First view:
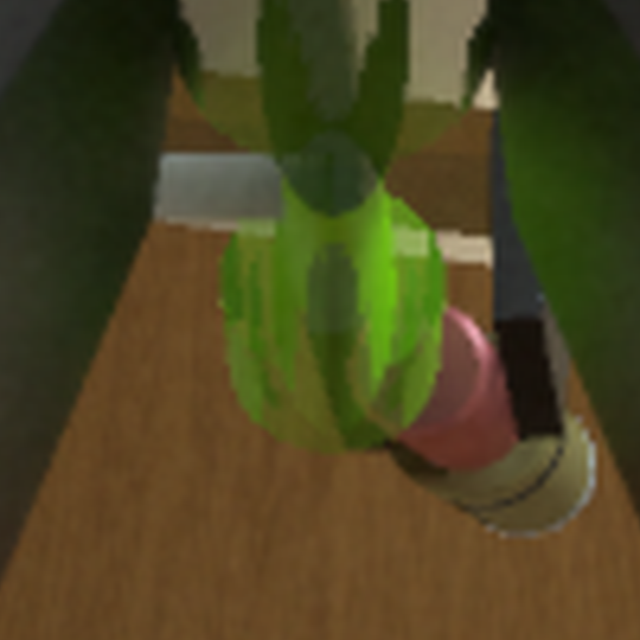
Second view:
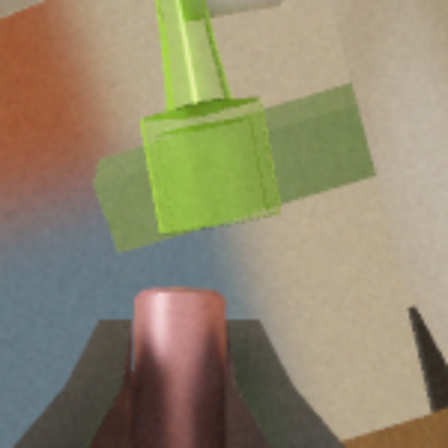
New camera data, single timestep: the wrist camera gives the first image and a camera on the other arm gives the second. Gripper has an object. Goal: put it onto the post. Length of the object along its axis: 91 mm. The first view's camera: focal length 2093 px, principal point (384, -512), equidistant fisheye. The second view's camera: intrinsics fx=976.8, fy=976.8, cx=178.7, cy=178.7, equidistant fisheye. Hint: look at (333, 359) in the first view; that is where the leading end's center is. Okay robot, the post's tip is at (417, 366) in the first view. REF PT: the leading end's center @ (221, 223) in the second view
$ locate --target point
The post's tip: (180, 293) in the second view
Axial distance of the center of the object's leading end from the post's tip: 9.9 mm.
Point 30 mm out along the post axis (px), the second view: (181, 86)
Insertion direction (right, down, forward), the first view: [0.16, 0.53, 0.83]
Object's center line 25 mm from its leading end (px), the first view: (333, 227)
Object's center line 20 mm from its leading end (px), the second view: (195, 83)
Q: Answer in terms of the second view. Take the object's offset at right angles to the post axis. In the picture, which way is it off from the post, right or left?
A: right
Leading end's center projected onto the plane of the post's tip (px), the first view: (353, 376)
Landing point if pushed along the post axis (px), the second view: (221, 294)
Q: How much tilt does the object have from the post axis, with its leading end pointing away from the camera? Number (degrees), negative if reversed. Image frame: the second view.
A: +15
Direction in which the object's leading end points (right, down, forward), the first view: [-0.02, 0.73, 0.68]
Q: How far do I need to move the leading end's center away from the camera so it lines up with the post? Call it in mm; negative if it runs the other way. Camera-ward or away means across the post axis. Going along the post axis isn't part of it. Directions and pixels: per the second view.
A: -0.6
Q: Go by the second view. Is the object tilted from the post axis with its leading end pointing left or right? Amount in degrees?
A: 10° right
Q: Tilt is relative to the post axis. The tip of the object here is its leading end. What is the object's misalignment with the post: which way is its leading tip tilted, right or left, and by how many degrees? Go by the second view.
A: Right, 10 degrees
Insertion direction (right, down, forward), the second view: [-0.01, 0.97, -0.26]
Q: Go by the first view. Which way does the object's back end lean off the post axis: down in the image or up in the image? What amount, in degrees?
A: 15° up
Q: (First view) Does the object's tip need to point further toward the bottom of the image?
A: No
